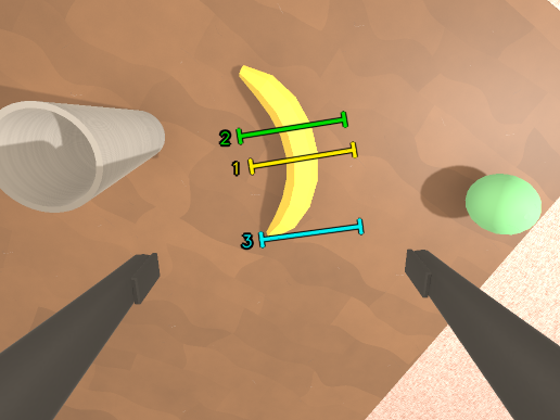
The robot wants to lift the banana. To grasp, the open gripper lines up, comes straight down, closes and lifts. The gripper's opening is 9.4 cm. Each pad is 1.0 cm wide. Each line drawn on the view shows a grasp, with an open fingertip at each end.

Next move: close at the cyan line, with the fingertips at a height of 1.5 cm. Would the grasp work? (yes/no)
no
